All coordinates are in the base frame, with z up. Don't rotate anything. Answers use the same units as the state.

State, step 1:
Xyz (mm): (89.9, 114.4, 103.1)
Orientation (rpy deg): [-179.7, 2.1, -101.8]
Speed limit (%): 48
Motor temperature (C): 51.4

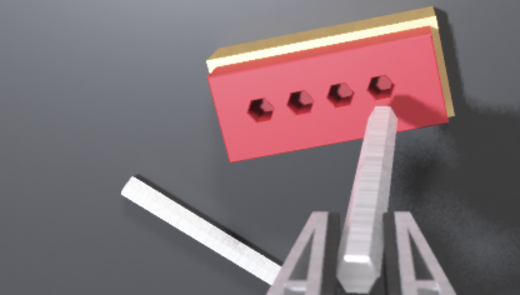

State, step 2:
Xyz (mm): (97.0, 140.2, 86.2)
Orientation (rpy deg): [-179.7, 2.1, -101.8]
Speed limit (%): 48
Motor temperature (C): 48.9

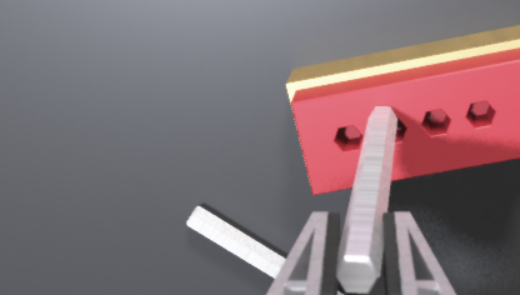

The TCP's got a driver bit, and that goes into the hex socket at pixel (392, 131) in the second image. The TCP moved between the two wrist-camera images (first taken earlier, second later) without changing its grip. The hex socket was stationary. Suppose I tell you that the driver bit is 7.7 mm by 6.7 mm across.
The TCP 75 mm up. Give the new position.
(97.0, 140.2, 161.2)
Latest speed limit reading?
48%
